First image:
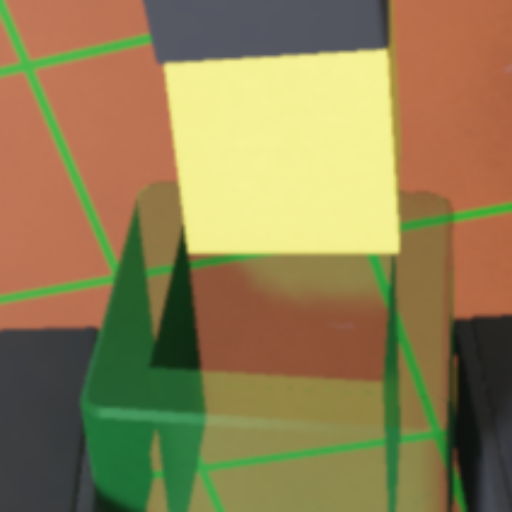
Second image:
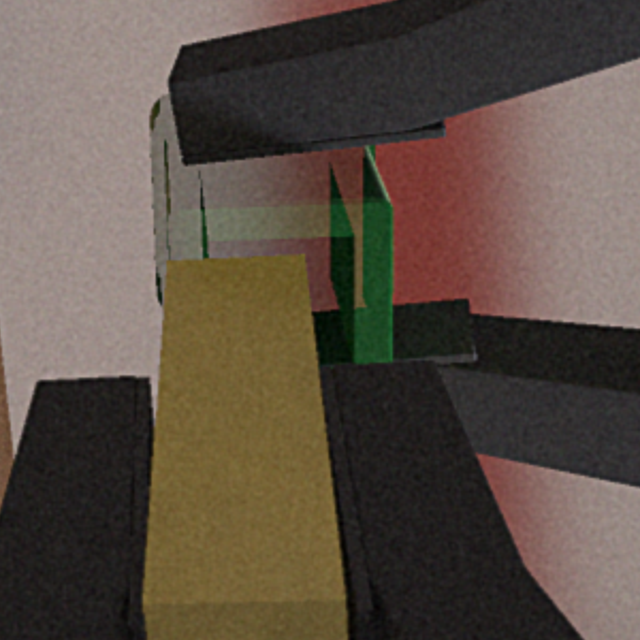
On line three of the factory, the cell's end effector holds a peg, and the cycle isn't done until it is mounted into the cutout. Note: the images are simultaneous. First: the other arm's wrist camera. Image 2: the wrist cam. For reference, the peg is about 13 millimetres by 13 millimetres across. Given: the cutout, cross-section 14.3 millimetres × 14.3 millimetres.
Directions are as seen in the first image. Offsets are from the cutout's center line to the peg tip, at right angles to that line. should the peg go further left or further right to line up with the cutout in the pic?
further left

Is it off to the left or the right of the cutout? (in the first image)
right

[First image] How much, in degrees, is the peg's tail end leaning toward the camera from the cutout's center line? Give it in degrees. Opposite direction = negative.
-3

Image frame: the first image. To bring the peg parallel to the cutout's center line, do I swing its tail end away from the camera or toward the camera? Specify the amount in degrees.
Toward, 3 degrees

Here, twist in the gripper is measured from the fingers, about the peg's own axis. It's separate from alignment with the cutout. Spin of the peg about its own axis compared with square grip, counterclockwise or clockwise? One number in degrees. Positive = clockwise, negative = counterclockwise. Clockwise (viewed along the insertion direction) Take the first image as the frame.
0

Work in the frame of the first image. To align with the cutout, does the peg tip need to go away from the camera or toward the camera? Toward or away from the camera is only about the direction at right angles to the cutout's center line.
Toward

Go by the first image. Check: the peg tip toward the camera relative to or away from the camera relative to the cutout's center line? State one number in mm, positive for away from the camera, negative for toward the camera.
+4.3

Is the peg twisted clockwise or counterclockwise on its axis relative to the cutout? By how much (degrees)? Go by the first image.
Counterclockwise, 2 degrees

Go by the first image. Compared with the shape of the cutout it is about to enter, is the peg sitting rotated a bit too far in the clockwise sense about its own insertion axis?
No
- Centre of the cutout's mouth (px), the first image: (276, 292)
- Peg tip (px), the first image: (299, 189)
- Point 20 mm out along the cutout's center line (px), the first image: (256, 34)
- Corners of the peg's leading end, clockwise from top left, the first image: (211, 134), (400, 131), (398, 252), (188, 252)
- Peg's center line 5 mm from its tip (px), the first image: (293, 125)
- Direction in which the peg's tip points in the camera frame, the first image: [0.11, 0.90, 0.42]
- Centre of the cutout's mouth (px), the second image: (282, 304)
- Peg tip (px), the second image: (239, 318)
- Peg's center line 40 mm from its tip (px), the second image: (247, 608)
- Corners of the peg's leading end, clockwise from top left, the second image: (166, 260), (304, 254), (310, 374), (176, 379)
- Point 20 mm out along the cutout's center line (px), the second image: (305, 414)
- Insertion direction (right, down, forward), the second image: [0.02, -0.29, 0.96]
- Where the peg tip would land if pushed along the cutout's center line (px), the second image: (236, 294)
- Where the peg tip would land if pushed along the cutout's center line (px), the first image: (303, 246)

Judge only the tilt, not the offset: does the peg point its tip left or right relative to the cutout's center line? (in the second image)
Right

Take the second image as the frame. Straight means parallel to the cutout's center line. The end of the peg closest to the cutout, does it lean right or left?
It leans right.

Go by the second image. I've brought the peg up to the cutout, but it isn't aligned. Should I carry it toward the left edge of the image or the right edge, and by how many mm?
The right edge, 4.3 mm

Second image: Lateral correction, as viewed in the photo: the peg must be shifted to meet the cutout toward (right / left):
Right
